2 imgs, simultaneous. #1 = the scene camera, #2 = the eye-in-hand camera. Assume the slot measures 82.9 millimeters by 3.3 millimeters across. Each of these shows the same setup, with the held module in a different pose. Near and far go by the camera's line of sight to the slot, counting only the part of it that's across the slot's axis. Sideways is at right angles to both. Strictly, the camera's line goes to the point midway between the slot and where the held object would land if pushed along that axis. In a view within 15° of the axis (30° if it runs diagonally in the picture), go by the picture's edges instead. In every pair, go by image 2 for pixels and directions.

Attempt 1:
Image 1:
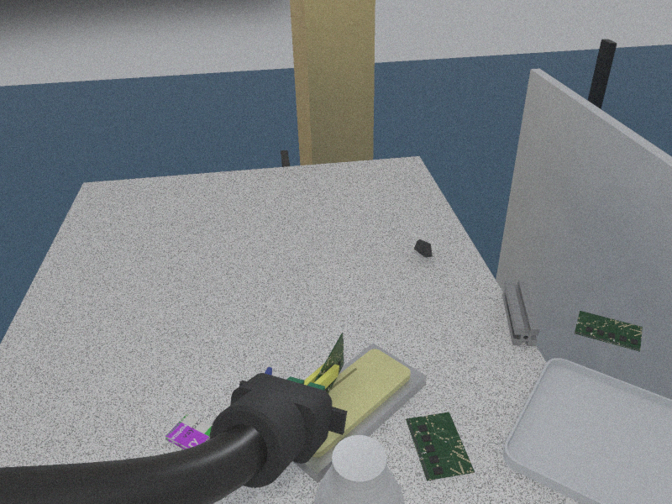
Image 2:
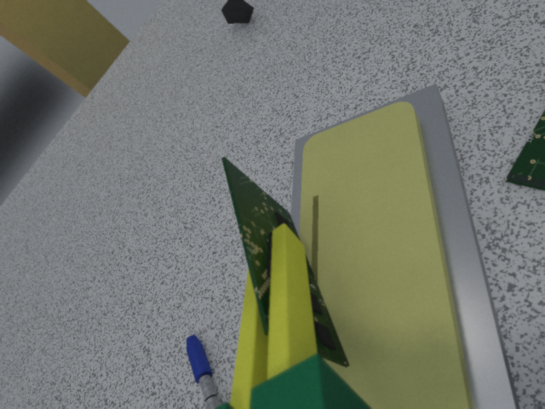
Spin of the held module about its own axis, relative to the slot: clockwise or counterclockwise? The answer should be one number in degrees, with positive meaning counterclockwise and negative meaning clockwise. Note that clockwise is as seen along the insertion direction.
23

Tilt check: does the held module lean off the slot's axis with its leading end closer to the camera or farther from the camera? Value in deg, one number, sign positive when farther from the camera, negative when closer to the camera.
0

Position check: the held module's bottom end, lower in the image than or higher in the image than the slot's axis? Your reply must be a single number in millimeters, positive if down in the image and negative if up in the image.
2

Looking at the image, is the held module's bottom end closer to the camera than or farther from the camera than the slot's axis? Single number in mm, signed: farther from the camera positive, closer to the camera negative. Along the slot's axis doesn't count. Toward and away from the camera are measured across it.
-2
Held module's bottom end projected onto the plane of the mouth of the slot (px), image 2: (314, 278)
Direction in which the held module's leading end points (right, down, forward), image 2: [0.57, 0.48, 0.67]
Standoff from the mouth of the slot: 1 mm

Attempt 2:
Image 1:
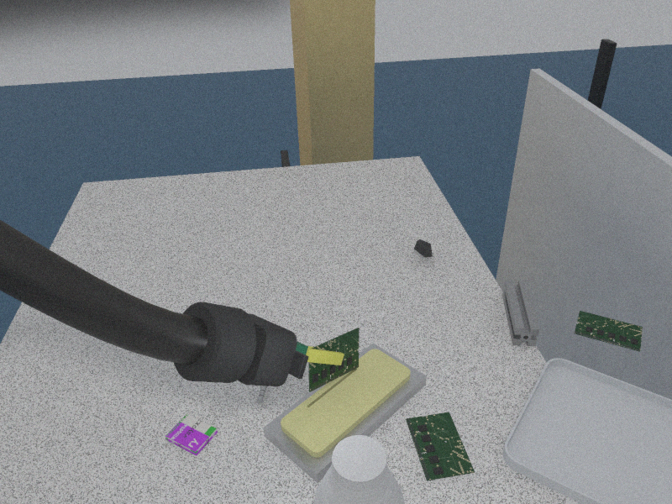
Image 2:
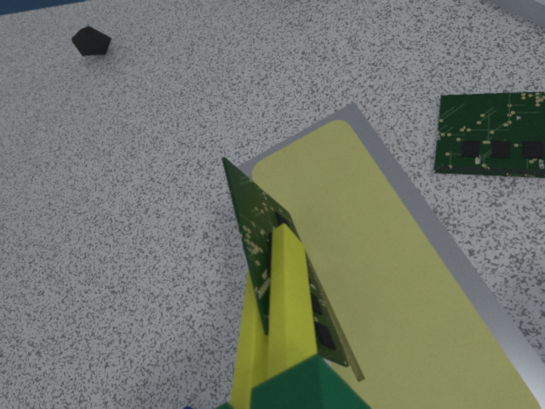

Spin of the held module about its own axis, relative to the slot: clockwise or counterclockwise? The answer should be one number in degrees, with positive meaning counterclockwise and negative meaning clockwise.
0

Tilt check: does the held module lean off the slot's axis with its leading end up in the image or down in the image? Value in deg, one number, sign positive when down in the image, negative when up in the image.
8

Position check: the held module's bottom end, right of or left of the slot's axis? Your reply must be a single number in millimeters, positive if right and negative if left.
0

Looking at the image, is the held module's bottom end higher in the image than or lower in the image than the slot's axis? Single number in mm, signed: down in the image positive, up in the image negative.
-3
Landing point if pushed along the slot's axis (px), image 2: (319, 282)
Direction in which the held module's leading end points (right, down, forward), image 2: [0.57, 0.48, 0.67]
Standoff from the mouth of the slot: 12 mm

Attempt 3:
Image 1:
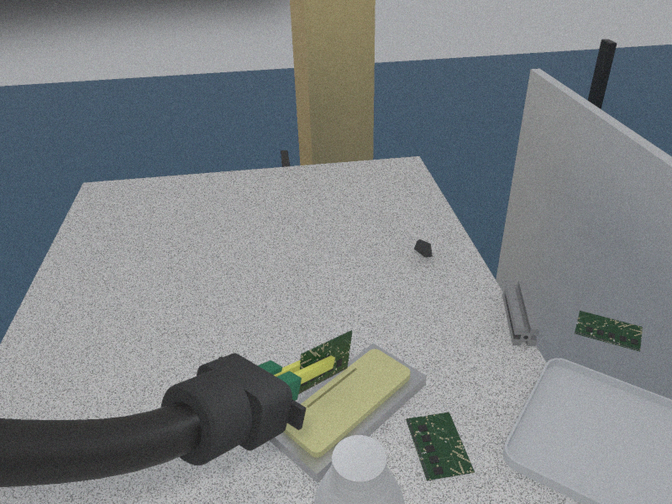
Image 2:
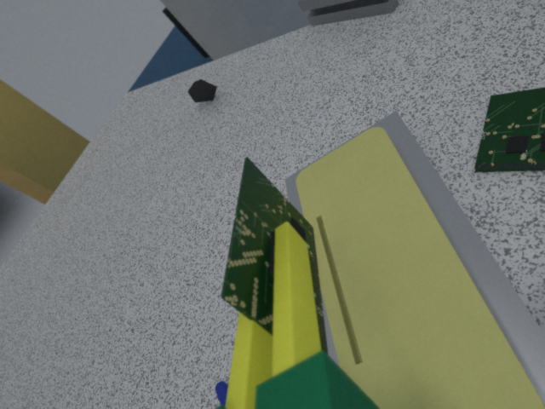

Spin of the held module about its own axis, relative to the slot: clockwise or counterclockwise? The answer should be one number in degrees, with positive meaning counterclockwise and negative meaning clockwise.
0

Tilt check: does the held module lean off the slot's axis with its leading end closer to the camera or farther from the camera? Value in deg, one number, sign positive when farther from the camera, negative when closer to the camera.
-12

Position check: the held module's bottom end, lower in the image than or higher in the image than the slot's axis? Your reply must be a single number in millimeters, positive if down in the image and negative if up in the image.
8

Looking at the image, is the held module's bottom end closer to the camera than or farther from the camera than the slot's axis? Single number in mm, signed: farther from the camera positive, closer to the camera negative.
-12
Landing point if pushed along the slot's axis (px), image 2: (342, 305)
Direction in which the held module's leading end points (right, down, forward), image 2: [0.63, 0.65, 0.44]
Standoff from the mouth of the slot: 22 mm

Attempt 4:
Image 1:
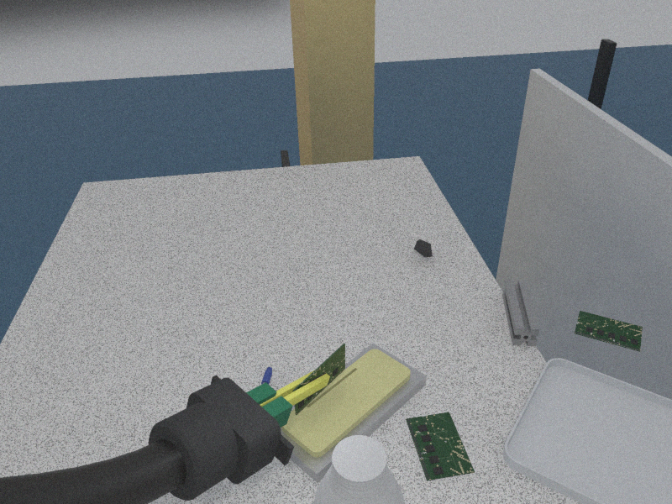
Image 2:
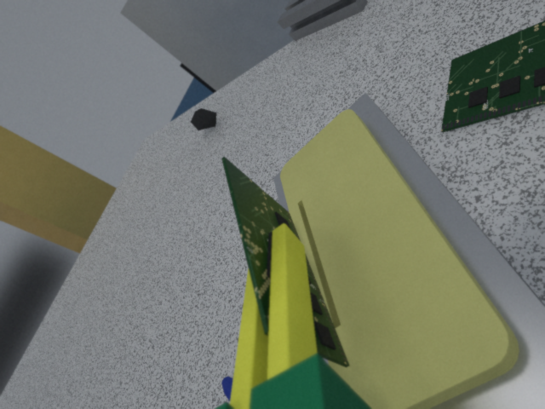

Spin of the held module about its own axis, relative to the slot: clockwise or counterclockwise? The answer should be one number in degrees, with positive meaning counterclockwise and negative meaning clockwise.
2

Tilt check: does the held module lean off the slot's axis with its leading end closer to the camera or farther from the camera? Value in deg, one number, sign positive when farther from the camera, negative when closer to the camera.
12

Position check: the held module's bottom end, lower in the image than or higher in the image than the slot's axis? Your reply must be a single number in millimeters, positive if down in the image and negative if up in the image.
10

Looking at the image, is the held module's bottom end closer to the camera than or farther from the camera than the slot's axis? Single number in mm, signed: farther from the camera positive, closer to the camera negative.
-16
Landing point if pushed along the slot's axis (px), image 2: (324, 283)
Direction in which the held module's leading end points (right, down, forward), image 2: [0.57, 0.48, 0.67]
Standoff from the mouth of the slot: 8 mm
